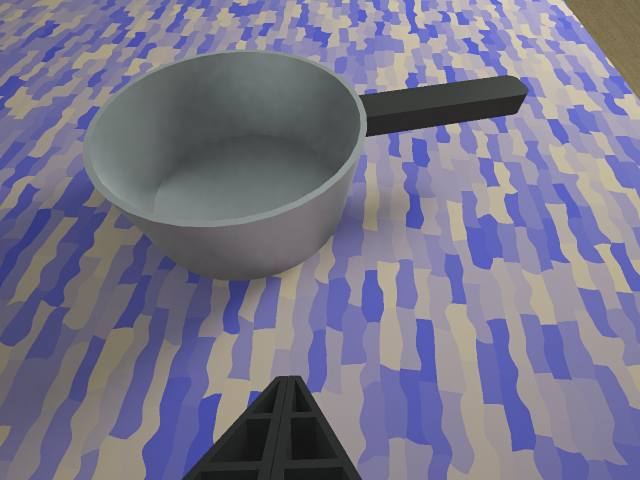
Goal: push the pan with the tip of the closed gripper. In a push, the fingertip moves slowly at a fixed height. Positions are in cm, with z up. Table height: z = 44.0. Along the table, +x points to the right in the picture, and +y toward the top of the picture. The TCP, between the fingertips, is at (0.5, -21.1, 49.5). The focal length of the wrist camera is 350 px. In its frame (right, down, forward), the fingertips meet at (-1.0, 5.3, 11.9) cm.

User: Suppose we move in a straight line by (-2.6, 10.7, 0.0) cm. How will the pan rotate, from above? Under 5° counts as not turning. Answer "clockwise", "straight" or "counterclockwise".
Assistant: straight

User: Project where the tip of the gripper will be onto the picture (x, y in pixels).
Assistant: (248, 172)

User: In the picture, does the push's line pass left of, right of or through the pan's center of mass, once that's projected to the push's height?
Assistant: Through it
